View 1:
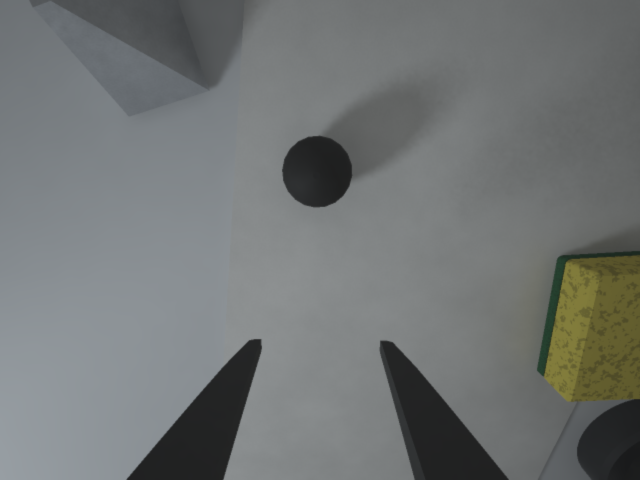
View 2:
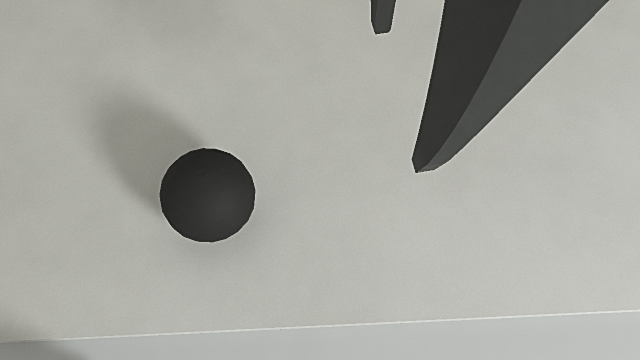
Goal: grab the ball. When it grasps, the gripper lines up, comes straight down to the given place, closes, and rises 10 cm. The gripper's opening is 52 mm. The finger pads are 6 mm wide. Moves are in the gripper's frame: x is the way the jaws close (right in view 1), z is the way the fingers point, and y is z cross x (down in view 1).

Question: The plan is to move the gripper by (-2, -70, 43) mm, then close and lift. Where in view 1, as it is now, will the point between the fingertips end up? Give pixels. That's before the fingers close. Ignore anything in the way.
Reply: (319, 175)

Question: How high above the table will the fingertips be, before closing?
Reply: 20 mm

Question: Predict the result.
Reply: It's held firmly, and lifts cleanly.

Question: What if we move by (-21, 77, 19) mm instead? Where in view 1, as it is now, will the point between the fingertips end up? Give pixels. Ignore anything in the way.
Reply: (283, 436)

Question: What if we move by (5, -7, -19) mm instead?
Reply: (333, 361)

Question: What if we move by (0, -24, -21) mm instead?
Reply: (320, 323)
